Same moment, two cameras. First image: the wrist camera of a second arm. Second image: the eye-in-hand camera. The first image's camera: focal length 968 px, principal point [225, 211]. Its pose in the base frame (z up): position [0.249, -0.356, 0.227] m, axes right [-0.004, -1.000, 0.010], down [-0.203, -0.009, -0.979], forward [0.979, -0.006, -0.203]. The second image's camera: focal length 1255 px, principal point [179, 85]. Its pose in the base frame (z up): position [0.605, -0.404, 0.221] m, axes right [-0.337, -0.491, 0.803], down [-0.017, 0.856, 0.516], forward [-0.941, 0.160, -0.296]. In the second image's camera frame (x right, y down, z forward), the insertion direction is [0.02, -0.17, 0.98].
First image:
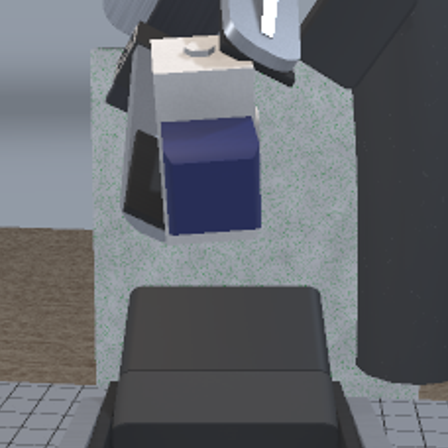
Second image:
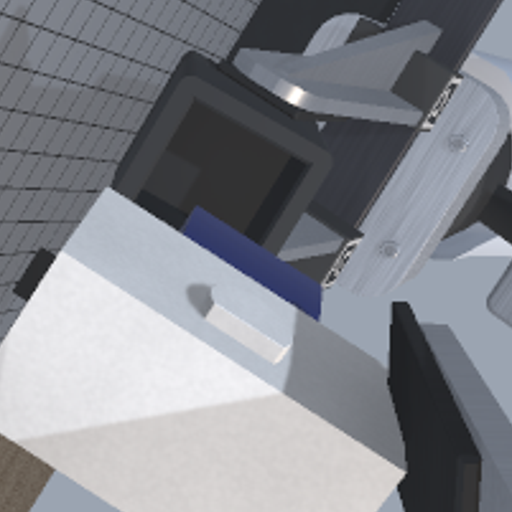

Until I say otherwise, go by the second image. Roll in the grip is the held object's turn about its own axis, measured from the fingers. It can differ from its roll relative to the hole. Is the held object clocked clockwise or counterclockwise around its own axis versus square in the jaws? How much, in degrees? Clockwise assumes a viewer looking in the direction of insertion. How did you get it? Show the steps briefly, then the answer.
Across its leading end, its midline runs from [172, 261] to [273, 326]
Square in the fingers, that would run from [163, 290] to [282, 298]
So it's rolled about 31° clockwise
So: Clockwise, 31°
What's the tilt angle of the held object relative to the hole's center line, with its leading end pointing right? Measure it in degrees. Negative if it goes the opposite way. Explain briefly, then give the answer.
Leading end at [222, 294]
30 mm back along its center line: [193, 391]
If it were straight, that would be at [226, 384]
The difference has a component of 34.0 px left
At about 8.93 px/mm, that's 34.0 / 8.93 = 3.8 mm
Its back end leans asin(3.8 / 30) = 7° that way, so its leading end points right
So: 7
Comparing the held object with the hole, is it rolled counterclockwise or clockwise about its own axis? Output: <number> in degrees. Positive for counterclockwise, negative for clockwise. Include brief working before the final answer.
Across its leading end, its midline runs from [172, 261] to [273, 326]
Matched to the hole, that would run from [171, 263] to [274, 325]
So it's rolled about 2° clockwise
So: -2
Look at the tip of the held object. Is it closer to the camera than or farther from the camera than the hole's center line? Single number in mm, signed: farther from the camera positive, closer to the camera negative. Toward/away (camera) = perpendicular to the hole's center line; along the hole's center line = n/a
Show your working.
The second image: leading end at [222, 294], hole at [217, 187]
The first image: leading end at [214, 197], hole at [225, 358]
Let g be the gap along the axis, d the offset away from the second image's camera, and s the offset to the right in the second image
s ≈ -0.1 mm
In the second image it looks 14.4 mm out along the axis: 0.25 g + 0.97 d = 14.4
In the first image it looks 32.5 mm out along the axis: 0.67 g + 0.41 d + 0.62 s = 32.5
Solving: g = 46.9 mm, d = 2.8 mm
So: 2.8
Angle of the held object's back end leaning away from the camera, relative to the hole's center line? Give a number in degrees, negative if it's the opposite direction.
1
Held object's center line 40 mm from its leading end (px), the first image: [201, 122]
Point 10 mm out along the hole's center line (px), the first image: [225, 319]
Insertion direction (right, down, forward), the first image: [0.00, 0.55, -0.84]
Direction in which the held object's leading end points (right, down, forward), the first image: [0.09, 0.47, -0.88]
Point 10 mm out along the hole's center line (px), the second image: [218, 203]
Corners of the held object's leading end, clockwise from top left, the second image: [203, 214], [306, 280], [240, 372], [141, 307]
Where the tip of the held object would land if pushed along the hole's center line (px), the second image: [218, 201]
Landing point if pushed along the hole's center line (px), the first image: [212, 352]
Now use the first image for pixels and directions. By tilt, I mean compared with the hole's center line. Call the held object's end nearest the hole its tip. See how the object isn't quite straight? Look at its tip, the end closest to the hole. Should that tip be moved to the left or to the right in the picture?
Left
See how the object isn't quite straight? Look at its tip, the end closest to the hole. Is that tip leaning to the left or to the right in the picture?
Right
